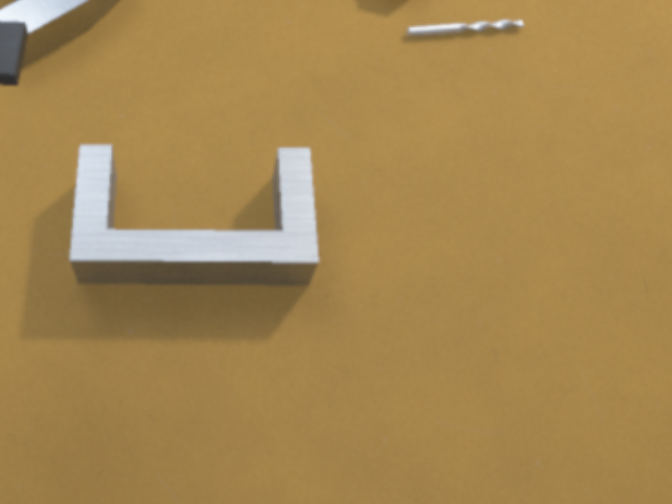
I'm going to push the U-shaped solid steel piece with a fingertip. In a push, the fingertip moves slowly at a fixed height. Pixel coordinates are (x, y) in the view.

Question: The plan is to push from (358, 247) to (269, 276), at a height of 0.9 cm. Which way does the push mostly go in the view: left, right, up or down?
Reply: left

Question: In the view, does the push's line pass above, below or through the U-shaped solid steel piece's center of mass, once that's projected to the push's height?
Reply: Below it

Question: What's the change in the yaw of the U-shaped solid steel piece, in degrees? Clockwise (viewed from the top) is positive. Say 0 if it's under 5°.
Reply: 10
